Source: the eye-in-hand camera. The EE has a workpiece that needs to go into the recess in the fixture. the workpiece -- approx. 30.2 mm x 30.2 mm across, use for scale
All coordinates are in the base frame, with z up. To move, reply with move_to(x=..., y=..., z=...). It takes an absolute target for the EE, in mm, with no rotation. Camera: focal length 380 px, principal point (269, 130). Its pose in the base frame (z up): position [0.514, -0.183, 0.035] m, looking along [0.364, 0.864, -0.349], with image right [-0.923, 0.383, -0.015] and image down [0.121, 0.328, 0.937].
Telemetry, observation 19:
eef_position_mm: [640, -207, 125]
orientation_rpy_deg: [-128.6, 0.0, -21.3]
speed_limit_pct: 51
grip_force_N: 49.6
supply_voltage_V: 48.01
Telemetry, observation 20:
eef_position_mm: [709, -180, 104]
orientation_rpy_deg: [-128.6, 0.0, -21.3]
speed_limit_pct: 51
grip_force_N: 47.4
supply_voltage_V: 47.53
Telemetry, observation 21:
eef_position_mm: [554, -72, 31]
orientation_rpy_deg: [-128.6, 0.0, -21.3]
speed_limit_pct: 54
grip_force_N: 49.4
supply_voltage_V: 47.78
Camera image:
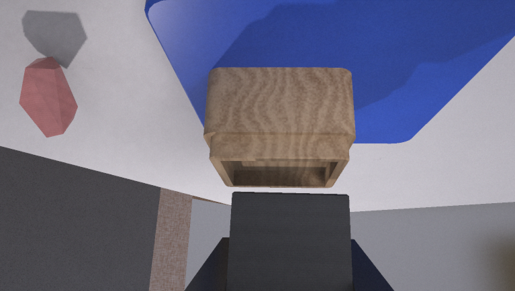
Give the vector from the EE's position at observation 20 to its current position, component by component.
[-155, 108, -73]
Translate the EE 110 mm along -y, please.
move_to(x=554, y=-182, z=31)
